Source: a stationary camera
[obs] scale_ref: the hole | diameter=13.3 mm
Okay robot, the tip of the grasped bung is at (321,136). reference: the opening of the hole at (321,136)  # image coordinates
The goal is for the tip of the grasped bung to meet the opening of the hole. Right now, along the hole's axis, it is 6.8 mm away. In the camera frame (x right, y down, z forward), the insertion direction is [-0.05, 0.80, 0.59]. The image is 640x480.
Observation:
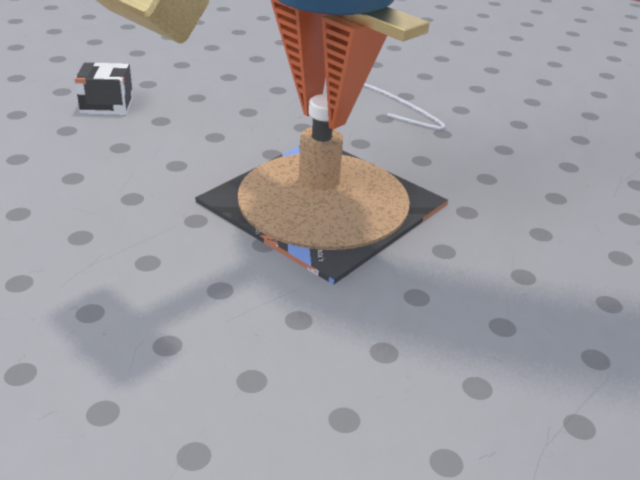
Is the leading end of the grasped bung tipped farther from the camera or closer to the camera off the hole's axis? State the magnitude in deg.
farther, 2°

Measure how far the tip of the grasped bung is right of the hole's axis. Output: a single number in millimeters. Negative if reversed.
-0.1

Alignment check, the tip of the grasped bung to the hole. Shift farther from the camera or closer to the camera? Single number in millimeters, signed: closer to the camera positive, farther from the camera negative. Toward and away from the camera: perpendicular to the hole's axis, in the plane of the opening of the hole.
-13.7

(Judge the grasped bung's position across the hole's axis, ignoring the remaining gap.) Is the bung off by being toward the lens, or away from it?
Toward the lens, 13.7 mm.

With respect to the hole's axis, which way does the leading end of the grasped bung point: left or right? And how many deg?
left, 2°

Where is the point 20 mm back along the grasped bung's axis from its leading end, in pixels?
(324,106)

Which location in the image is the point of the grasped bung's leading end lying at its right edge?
(331,137)

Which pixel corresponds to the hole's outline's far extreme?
(322,130)

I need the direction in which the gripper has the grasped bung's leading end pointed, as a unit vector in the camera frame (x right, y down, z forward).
[-0.08, 0.78, 0.61]

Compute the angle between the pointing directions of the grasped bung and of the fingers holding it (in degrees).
2°

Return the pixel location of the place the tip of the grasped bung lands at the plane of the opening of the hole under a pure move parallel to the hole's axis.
(321,146)
